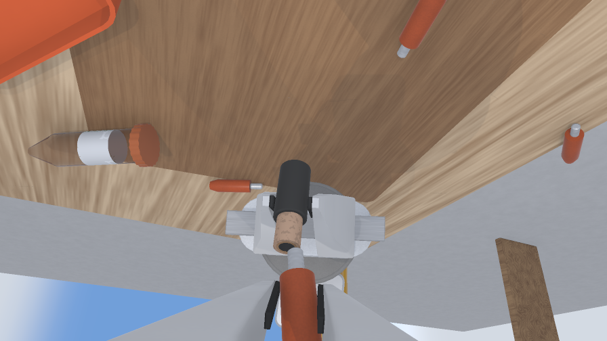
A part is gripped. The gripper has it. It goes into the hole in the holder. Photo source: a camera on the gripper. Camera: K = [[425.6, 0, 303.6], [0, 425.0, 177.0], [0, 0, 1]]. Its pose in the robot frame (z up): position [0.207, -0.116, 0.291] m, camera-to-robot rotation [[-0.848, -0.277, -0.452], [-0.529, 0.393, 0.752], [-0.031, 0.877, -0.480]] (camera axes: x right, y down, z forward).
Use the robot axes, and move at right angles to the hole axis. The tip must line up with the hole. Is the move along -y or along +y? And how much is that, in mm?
+y, 1 mm
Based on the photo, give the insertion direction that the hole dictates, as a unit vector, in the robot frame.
[-0.15, 0.16, -0.97]
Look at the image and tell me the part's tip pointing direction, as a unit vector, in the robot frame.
[-0.05, 0.29, -0.96]
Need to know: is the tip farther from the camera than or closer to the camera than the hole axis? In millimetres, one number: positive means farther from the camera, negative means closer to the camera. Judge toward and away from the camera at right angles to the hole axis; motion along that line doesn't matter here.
1
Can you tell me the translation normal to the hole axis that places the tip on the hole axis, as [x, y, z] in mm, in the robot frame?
[3.0, 0.8, -0.3]
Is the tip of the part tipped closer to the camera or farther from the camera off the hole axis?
Farther
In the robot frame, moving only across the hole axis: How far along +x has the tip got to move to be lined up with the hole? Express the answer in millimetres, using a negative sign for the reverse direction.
3
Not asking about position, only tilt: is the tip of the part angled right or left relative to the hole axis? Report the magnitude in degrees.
Left, 8.3 deg
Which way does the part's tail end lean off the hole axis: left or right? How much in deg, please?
Right, 8.3 deg
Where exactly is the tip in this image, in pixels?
[295, 250]
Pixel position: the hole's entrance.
[286, 247]
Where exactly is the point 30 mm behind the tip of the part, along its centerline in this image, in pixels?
[301, 332]
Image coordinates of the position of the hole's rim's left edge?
[278, 246]
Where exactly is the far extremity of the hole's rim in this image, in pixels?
[286, 251]
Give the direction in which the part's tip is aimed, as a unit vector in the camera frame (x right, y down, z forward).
[-0.08, -0.71, 0.70]
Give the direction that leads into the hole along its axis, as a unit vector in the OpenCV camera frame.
[0.07, -0.75, 0.66]
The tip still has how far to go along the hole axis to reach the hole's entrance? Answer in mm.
0 mm
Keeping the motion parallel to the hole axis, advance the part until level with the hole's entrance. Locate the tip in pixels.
[295, 249]
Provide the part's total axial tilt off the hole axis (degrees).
9.1 deg
